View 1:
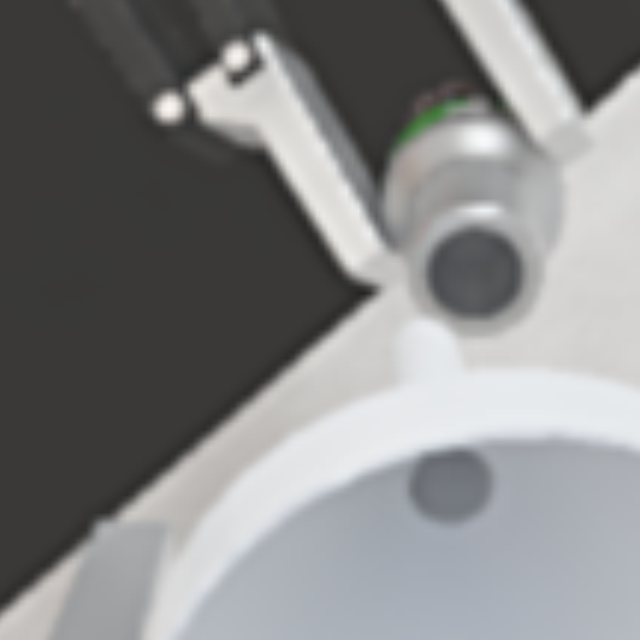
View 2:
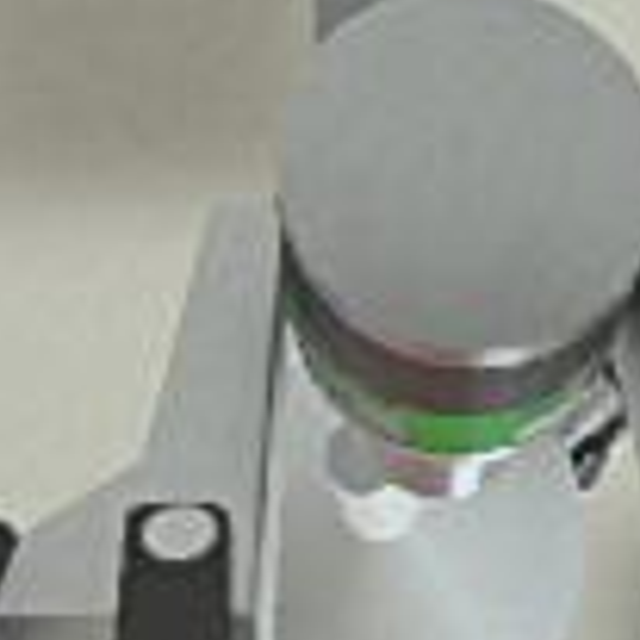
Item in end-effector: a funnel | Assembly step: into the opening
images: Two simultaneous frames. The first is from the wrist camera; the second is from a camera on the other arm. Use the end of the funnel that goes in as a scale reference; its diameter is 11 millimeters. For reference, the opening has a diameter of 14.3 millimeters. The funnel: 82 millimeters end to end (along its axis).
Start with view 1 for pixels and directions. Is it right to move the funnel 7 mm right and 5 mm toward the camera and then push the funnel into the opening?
Not yet. Tilt the funnel's back end 7.0° left and 2.2° toward the camera, pivoting on its tip. Then make that move, and push it straight in.
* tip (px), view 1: [422, 351]
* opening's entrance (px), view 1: [475, 273]
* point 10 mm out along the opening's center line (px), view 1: [475, 297]
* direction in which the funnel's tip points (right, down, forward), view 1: [-0.09, -0.27, 0.96]
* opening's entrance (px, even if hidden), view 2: [437, 402]
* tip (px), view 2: [362, 455]
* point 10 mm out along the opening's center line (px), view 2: [433, 429]
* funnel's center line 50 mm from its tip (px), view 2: [385, 510]
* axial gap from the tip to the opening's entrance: 19 mm
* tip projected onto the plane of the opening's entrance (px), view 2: [362, 408]
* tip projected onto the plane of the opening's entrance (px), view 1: [426, 302]

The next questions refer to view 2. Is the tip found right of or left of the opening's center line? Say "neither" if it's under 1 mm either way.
left
